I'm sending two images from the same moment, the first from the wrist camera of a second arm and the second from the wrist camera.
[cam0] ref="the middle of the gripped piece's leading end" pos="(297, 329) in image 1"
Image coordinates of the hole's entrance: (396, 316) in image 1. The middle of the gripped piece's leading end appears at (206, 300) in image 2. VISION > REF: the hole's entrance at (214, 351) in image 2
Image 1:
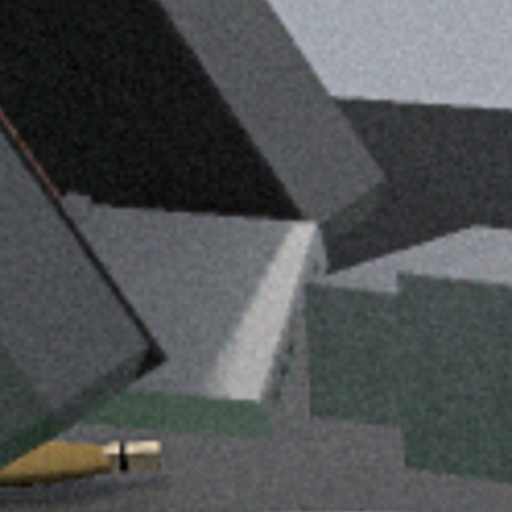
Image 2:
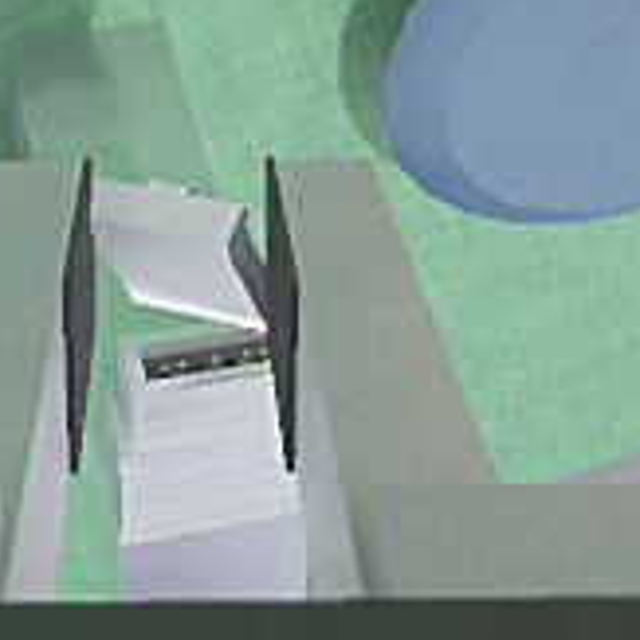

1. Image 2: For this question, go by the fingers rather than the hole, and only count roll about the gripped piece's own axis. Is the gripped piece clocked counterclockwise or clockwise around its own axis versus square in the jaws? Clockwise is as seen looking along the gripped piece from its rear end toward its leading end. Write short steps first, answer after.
Across its leading end, its midline runs from (199, 317) to (213, 284)
Square in the fingers, that would run from (207, 317) to (206, 284)
So it's rolled about 23° clockwise
Final answer: Clockwise
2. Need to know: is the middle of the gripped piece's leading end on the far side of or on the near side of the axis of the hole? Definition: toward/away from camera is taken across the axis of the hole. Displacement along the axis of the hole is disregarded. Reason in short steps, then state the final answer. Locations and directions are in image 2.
Image 2: leading end at (206, 300), hole at (214, 351)
Image 1: leading end at (297, 329), hole at (396, 316)
Let g be the gap along the axis, d the offset away from image 2's camera, and s the offset to the right in image 2
s ≈ -1.3 mm
In image 2 it looks 5.9 mm out along the axis: 0.58 g + 0.81 d = 5.9
In image 1 it looks 7.1 mm out along the axis: 0.84 g - 0.29 d - 0.47 s = 7.1
Solving: g = 8.2 mm, d = 1.4 mm
Final answer: Far side
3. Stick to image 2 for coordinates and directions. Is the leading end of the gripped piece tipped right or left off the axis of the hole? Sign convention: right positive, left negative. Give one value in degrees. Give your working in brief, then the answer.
Leading end at (206, 300)
10 mm back along its center line: (182, 257)
If it were straight, that would be at (209, 246)
The difference has a component of 26.4 px left
At about 9.01 px/mm, that's 26.4 / 9.01 = 2.9 mm
Its rear end leans asin(2.9 / 10) = 17° that way, so its leading end points right
Final answer: 17
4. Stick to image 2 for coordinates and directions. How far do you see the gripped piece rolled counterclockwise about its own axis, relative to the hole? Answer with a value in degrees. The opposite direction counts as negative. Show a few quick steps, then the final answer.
Across its leading end, its midline runs from (199, 317) to (213, 284)
Matched to the hole, that would run from (211, 316) to (202, 285)
So it's rolled about 36° clockwise
Final answer: -36
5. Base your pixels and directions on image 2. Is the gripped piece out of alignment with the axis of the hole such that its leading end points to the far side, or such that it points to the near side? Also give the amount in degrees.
8° to the far side
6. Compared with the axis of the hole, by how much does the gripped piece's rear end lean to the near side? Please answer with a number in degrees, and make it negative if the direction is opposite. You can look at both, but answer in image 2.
8
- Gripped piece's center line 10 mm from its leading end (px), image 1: (165, 318)
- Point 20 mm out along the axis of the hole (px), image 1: (174, 289)
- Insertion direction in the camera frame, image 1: [0.91, 0.12, -0.40]
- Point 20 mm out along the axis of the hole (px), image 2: (221, 245)
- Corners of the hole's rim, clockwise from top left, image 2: (137, 346), (280, 322), (292, 356), (146, 381)
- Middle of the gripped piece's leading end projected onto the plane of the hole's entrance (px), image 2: (204, 342)
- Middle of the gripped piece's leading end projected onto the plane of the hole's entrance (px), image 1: (391, 341)
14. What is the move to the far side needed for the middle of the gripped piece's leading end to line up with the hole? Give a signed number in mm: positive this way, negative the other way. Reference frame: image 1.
0.4
